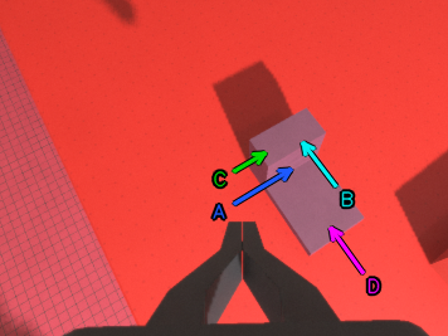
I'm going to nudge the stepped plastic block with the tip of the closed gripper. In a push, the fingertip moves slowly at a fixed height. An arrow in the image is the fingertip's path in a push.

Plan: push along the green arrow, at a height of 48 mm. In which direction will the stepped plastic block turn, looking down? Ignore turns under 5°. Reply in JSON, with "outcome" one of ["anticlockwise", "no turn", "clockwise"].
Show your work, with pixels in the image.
The push goes from (234, 171) to (264, 153).
In the image, it goes mostly right.
The center of mass is at (294, 168). Projected to the push's height, it's at (298, 155).
The push's line passes above the center of mass.
Pushing right, above the center of mass, turns it clockwise.
Answer: {"outcome": "clockwise"}
